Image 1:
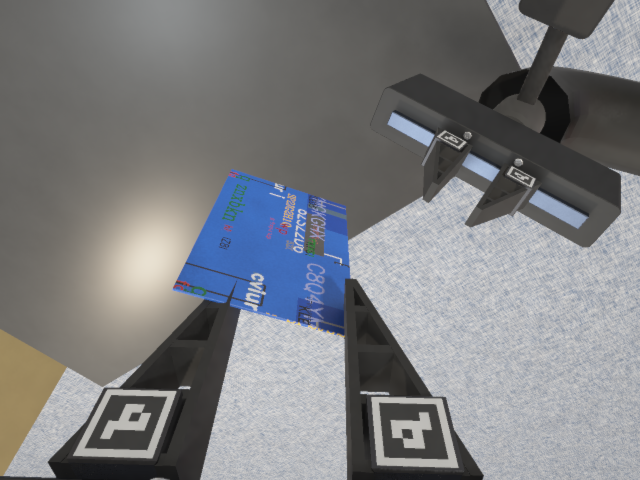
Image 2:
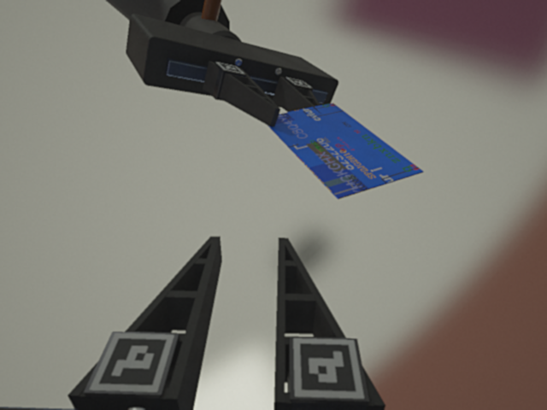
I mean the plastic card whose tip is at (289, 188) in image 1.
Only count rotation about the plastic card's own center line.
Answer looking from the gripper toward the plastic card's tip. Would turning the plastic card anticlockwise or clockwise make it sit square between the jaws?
Anticlockwise

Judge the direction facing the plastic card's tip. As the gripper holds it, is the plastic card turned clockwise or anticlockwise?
Anticlockwise

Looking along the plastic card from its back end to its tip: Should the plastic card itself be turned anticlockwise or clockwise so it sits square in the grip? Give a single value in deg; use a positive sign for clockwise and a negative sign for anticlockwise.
-18.8
